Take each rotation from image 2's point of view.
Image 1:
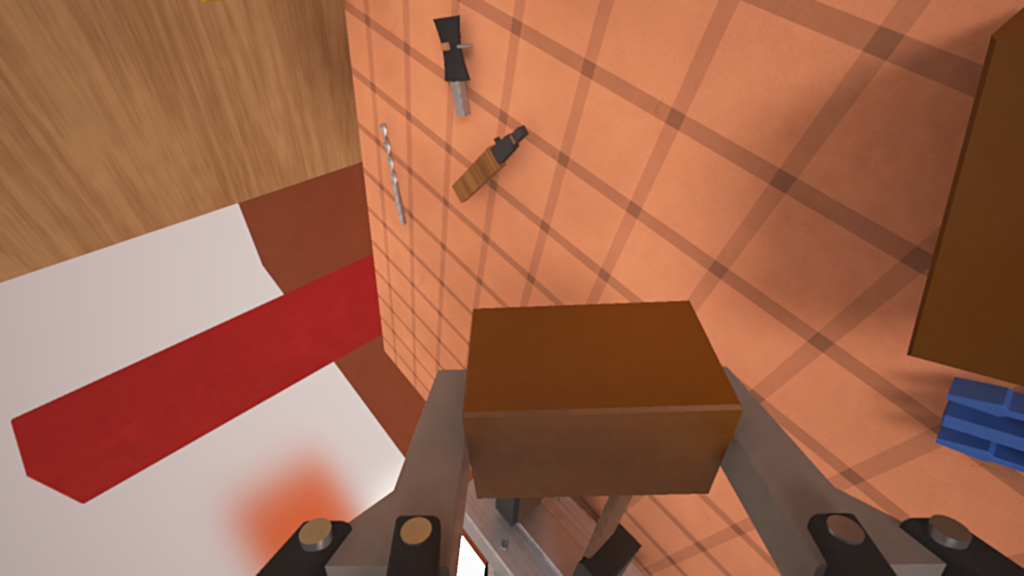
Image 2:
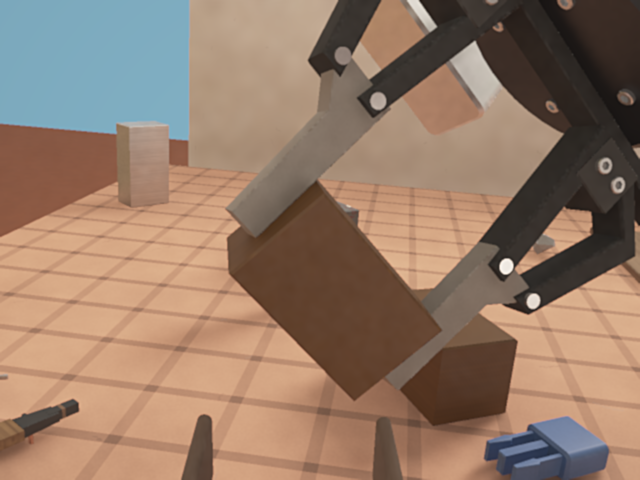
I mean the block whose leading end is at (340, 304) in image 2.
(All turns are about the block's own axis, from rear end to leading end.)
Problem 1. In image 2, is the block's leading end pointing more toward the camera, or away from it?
Toward

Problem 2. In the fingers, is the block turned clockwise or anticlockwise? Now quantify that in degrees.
0°
